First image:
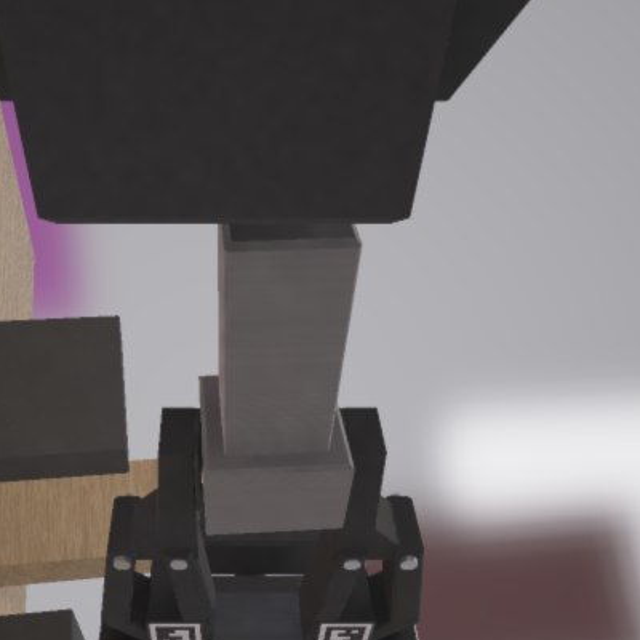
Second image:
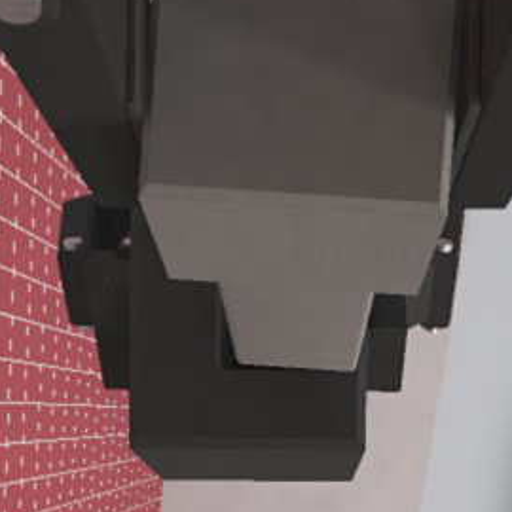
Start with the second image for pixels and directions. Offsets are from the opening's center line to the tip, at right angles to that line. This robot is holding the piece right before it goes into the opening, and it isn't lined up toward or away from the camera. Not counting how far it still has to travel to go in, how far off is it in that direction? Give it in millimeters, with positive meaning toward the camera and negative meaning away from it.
+4.3 mm
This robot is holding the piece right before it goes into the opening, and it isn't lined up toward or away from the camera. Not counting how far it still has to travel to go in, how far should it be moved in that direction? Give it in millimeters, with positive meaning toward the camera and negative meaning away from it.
-4.3 mm
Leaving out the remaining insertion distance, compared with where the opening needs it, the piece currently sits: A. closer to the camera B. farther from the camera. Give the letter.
A
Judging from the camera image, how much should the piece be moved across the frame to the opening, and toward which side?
4.1 mm toward the left
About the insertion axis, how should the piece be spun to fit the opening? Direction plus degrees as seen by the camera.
CCW 4°
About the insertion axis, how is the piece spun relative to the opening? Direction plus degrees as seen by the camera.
CW 4°
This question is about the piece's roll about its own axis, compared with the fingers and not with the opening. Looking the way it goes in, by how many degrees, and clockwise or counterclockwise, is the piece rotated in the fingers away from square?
It's rotated 4° clockwise away from square.
